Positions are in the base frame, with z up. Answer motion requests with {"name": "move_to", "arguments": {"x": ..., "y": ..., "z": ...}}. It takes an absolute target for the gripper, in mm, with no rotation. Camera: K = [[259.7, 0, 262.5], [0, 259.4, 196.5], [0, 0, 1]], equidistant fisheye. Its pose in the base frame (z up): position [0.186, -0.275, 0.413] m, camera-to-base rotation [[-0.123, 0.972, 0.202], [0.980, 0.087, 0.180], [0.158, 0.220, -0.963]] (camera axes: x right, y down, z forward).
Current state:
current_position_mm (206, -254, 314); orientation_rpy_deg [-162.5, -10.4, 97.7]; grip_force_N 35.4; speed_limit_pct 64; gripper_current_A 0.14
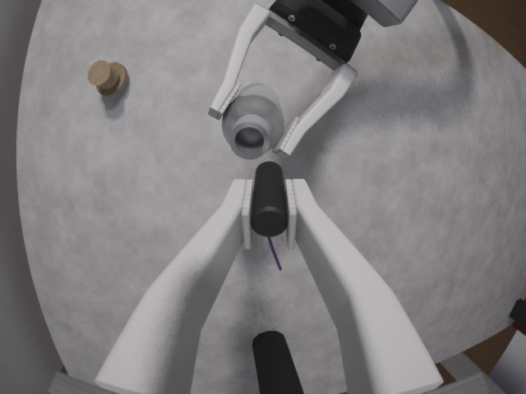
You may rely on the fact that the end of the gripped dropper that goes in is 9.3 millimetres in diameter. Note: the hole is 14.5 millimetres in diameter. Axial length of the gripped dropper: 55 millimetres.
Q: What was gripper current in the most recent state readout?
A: 0.14 A
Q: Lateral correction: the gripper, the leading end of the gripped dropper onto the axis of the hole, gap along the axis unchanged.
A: {"name": "move_to", "arguments": {"x": 198, "y": -265, "z": 315}}
